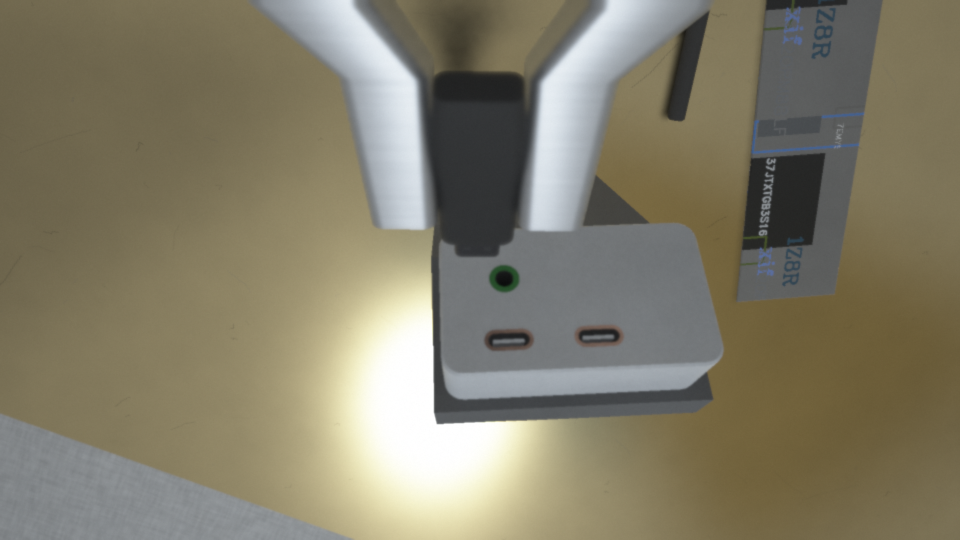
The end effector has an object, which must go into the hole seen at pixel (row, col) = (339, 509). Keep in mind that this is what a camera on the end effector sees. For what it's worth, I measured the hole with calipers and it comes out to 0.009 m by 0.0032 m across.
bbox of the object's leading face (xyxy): [455, 245, 499, 257]
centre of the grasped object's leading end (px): (477, 251)
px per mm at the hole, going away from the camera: 4.4
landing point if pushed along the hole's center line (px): (476, 301)
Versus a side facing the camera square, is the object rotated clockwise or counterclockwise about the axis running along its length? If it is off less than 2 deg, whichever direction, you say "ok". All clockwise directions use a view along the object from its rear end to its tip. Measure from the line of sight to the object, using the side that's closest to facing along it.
ok
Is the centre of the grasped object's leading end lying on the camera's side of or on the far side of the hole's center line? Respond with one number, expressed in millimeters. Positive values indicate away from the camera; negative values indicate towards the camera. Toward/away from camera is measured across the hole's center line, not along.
8
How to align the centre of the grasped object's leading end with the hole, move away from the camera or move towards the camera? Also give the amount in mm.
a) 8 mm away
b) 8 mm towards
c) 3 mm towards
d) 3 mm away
b
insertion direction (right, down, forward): [-0.01, 0.46, 0.89]
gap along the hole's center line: 23 mm
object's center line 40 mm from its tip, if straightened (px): (479, 96)
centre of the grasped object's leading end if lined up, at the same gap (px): (515, 295)
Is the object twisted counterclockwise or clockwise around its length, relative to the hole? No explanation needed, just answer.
clockwise
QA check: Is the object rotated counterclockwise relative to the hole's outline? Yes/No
No
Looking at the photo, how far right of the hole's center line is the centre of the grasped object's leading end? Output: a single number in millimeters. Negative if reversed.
-8
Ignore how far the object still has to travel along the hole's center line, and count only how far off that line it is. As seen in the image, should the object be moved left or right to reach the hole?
Right
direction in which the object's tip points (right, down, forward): [-0.01, 0.46, 0.89]
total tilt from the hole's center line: 0 deg
